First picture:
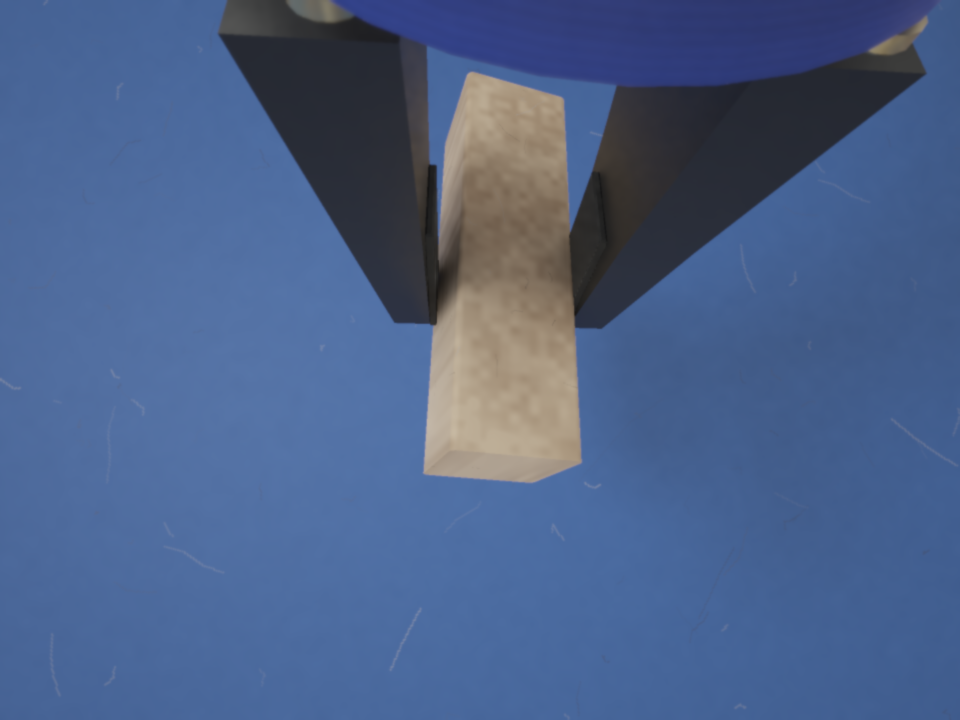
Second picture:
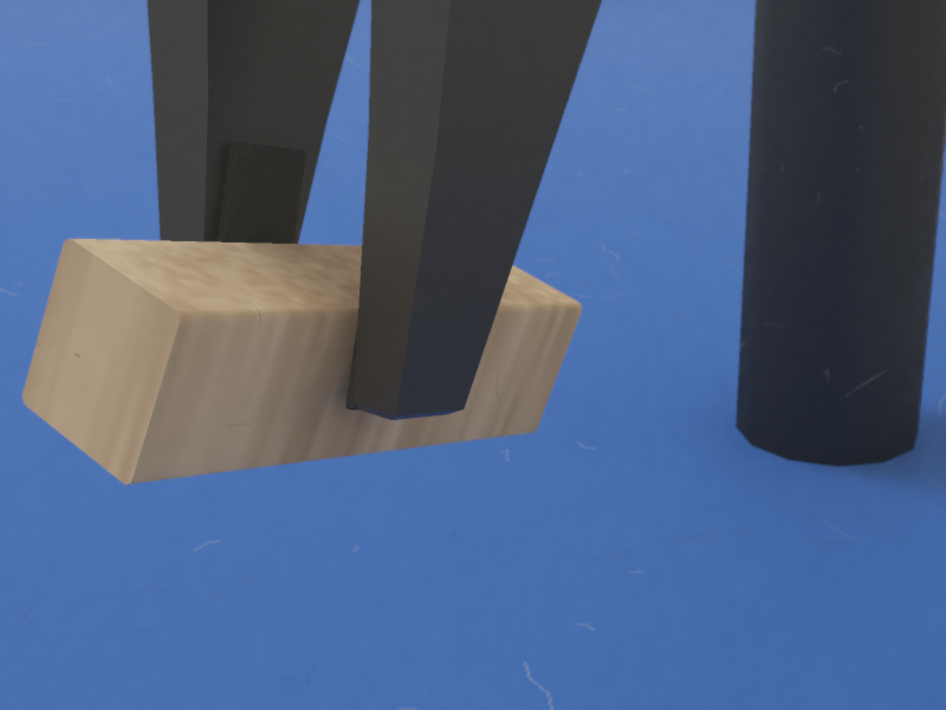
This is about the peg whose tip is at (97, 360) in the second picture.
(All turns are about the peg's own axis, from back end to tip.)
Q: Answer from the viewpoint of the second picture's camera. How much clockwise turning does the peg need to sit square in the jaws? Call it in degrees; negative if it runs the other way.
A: -13
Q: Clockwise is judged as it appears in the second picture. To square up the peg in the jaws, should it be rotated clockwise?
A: no
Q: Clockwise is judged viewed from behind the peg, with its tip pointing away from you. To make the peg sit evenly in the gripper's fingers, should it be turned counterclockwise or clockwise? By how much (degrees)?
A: 13° clockwise
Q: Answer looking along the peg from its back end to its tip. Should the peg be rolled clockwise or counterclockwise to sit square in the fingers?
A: clockwise
